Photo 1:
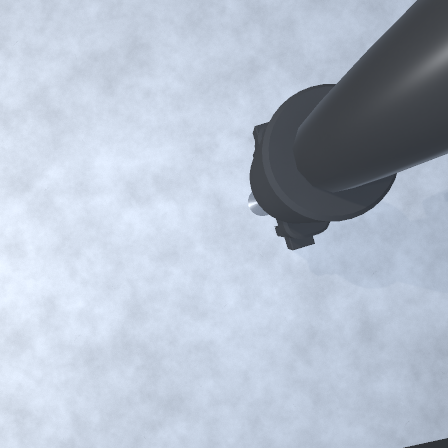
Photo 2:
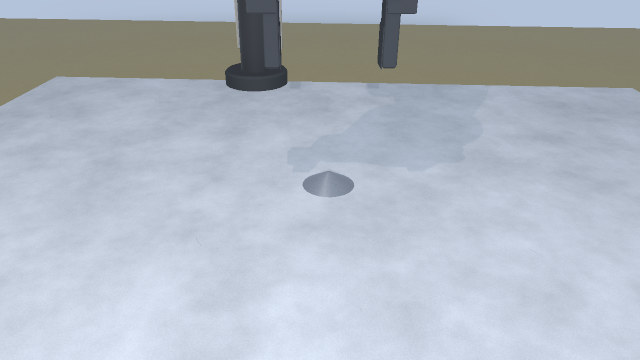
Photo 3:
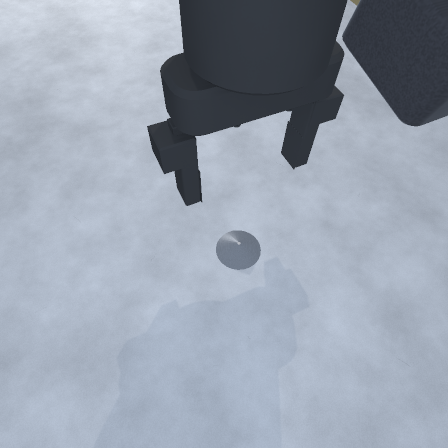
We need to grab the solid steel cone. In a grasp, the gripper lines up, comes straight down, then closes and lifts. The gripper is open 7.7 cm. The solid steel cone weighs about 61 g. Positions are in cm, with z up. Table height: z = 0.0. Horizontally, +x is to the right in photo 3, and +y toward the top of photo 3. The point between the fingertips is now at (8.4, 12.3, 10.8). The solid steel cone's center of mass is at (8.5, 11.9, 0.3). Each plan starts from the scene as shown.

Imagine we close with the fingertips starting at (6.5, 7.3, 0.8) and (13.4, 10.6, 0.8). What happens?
The fingers miss it, and close on air.

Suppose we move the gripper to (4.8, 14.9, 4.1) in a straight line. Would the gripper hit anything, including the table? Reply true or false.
false
